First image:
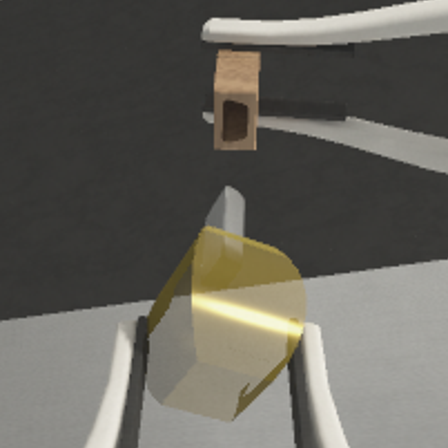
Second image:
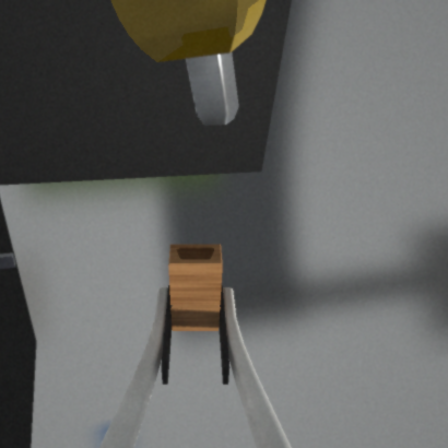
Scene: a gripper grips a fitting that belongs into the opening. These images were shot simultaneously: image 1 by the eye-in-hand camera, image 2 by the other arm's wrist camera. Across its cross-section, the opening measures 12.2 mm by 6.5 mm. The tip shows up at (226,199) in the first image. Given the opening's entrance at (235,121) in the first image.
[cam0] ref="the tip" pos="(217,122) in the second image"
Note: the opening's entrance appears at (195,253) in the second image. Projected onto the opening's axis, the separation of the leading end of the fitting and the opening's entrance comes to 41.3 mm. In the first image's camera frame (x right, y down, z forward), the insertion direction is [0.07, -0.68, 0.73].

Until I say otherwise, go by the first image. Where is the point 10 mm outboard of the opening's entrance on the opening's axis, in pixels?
(233,142)
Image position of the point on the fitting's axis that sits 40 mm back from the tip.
(216,363)
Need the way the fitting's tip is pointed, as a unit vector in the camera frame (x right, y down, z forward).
[0.06, -0.81, 0.58]
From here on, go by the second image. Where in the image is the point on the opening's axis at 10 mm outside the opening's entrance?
(195,227)
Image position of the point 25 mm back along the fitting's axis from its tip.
(197,4)
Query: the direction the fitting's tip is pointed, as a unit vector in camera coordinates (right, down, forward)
[0.21, 0.74, 0.64]
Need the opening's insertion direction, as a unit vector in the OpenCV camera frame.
[0.01, 0.76, 0.65]
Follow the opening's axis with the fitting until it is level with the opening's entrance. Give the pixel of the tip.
(212,252)
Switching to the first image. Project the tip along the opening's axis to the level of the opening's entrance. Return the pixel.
(234,102)
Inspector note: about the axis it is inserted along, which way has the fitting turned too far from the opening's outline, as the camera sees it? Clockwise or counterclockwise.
clockwise
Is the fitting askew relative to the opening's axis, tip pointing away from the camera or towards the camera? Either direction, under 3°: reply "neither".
towards
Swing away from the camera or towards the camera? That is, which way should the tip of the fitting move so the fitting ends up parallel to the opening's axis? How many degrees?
away, 12°
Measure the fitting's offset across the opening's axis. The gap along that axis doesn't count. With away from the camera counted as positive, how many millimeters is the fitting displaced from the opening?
-5.4 mm
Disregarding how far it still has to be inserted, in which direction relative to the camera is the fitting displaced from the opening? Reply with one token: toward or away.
toward
